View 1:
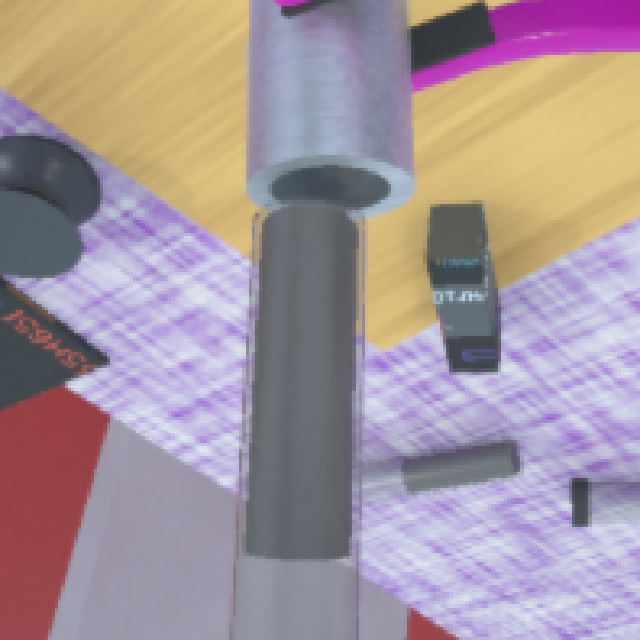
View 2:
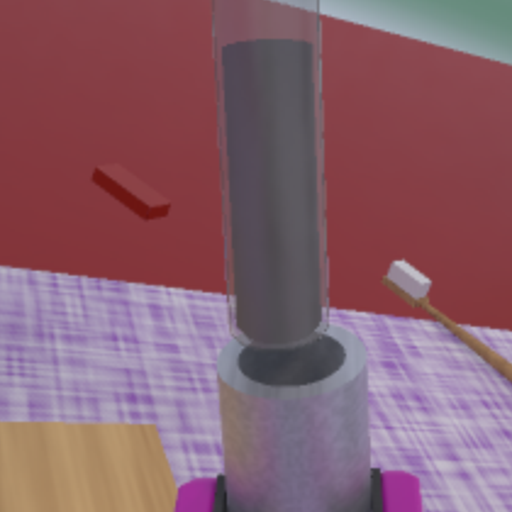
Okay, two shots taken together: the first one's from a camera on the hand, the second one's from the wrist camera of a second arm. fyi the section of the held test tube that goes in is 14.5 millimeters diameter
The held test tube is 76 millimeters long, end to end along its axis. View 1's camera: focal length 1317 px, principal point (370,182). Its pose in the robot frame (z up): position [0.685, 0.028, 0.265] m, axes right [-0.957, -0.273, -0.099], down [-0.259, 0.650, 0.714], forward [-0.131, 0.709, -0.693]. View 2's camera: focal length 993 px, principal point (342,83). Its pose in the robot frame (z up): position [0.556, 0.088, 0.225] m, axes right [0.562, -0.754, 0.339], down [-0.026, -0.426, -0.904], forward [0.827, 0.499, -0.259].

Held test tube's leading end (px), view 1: (310,215)
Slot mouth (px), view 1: (330,190)
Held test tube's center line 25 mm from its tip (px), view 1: (303,409)
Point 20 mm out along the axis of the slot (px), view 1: (331,343)
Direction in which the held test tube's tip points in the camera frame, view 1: [0.02, -0.92, 0.39]
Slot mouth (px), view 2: (291,357)
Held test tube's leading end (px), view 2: (279,330)
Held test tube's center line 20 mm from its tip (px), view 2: (273,199)
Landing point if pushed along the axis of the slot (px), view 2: (280,344)
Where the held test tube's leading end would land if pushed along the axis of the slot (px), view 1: (310,199)
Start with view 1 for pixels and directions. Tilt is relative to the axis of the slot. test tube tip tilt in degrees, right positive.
2.2
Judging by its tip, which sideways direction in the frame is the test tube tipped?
Right
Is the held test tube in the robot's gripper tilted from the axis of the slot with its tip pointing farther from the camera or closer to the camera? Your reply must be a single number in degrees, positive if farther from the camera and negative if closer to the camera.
-0.1
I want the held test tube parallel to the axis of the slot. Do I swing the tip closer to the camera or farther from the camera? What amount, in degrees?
0.1° farther
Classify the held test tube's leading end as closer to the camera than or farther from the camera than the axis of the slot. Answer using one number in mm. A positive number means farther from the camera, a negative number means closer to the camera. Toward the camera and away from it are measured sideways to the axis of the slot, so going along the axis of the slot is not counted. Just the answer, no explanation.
3.1
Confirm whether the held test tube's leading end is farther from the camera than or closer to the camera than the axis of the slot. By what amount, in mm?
3.1 mm farther
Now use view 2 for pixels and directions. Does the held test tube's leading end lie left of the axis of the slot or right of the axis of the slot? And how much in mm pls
1.5 mm left
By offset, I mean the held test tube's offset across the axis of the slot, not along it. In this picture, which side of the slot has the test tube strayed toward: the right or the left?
It has strayed toward the left.
